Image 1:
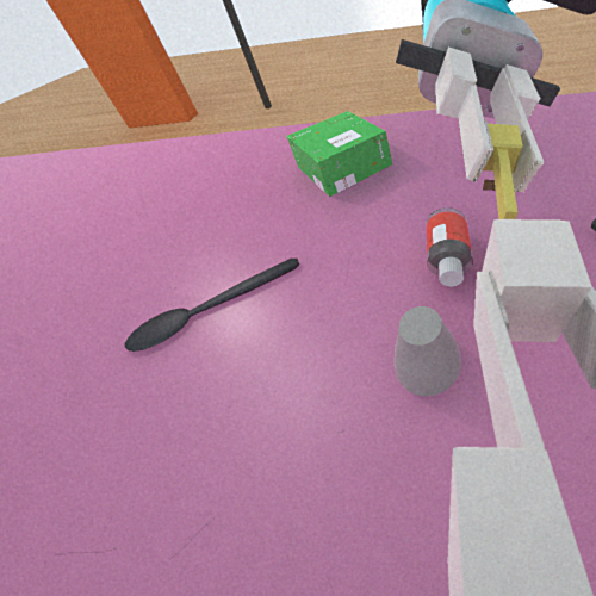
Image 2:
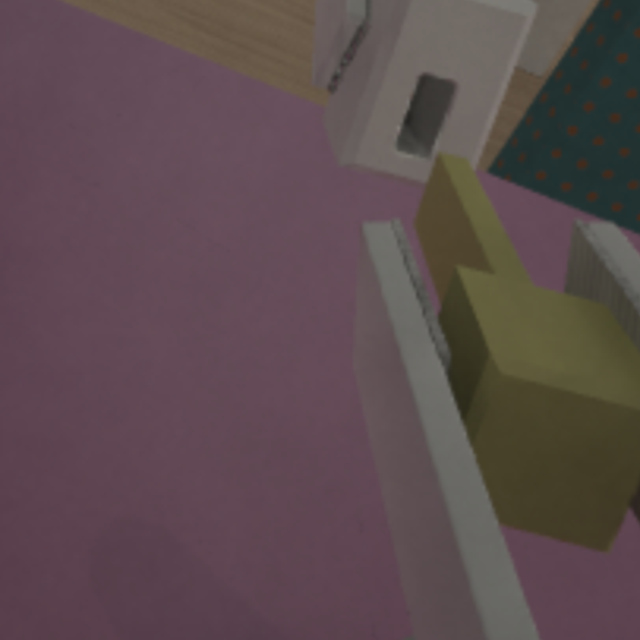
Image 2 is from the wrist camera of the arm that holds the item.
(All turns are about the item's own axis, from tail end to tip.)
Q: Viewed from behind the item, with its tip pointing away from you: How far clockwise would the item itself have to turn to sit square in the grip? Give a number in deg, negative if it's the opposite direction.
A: -14
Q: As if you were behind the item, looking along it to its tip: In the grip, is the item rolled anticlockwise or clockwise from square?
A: clockwise
